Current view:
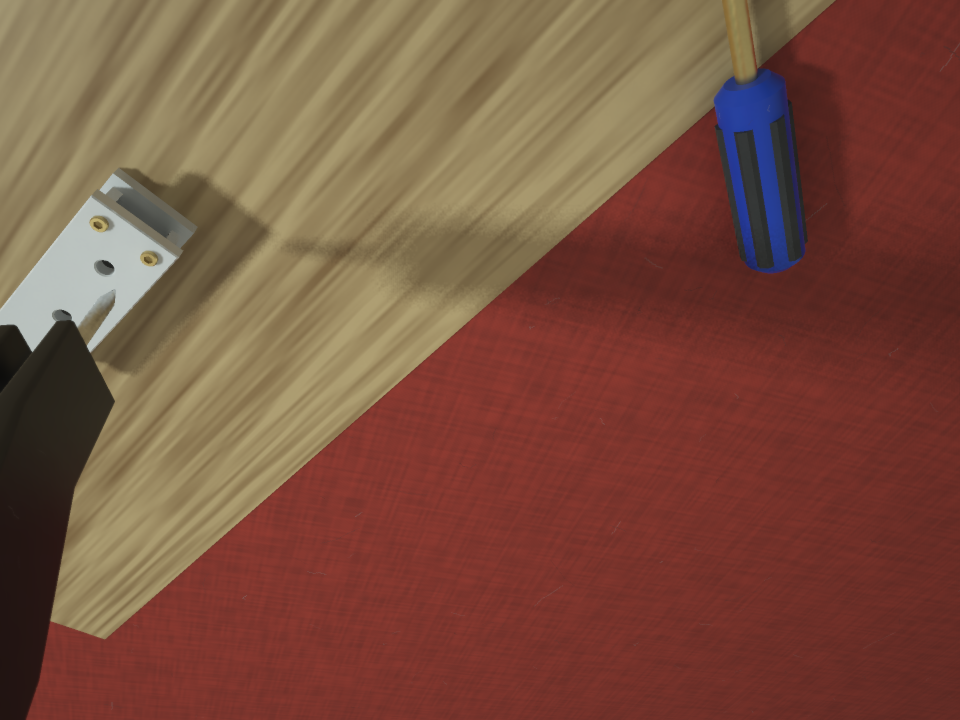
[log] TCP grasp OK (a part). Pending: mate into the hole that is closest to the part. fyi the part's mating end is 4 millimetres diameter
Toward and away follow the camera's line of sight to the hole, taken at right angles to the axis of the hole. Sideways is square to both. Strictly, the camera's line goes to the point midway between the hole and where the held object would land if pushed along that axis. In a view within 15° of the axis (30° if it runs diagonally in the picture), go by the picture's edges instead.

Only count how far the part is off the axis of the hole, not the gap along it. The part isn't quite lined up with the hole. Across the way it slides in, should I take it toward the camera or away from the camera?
away
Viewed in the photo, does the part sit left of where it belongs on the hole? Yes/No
No
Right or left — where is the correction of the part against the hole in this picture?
Left
